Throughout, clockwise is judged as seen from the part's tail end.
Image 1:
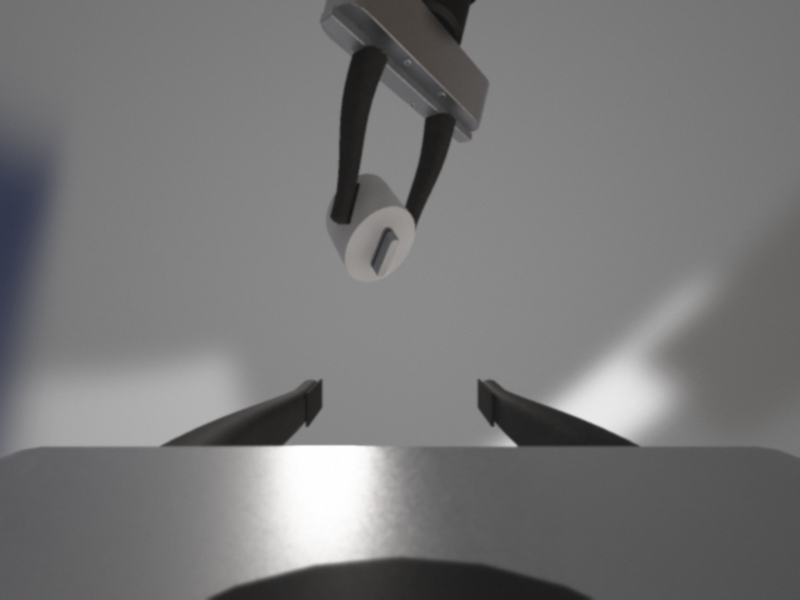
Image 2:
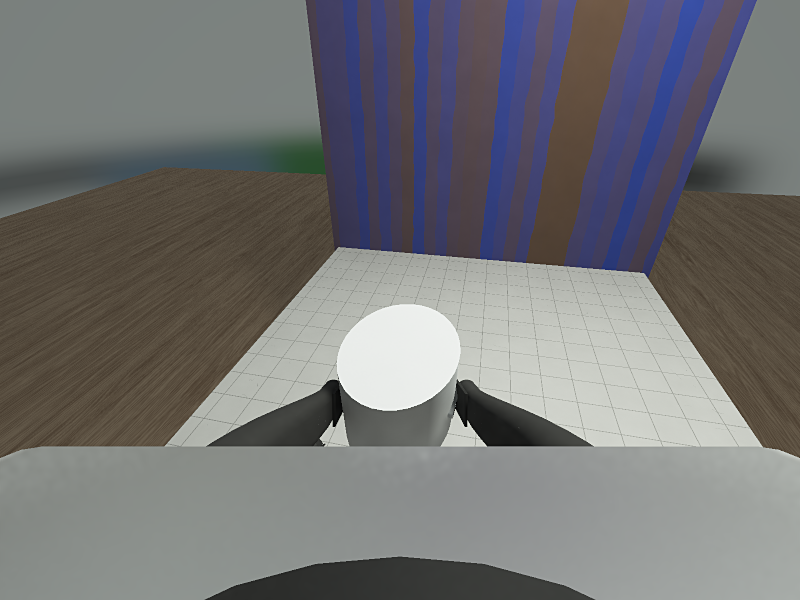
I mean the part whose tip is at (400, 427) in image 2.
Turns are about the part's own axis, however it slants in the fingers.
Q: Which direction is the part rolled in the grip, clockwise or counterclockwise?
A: Clockwise
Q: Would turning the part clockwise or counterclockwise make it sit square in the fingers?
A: Counterclockwise
